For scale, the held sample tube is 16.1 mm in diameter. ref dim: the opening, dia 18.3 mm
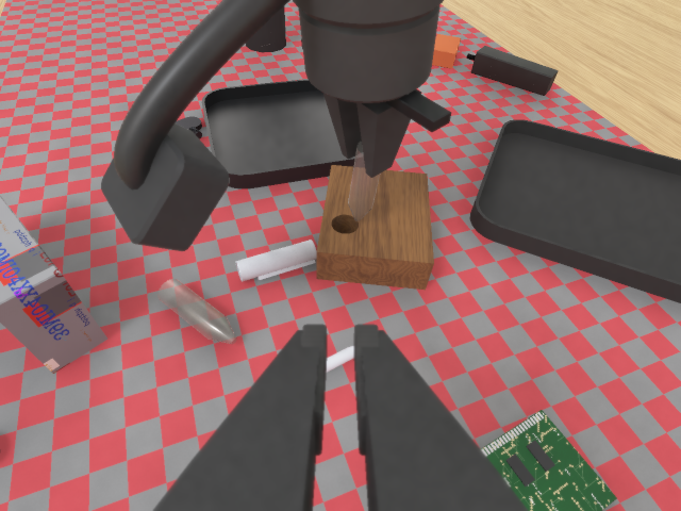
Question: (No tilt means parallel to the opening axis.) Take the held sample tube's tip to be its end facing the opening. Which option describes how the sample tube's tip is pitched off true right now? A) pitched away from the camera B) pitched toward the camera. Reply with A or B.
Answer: A
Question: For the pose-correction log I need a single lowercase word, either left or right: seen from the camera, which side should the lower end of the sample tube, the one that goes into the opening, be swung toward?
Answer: right
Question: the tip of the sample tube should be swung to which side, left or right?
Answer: right
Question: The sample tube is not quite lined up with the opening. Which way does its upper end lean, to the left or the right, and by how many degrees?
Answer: To the right, 3°
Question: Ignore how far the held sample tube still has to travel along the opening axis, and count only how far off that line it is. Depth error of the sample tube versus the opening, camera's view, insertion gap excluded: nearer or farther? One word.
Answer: farther
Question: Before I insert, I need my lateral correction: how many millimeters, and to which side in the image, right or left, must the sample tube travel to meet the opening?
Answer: 7.9 mm, left
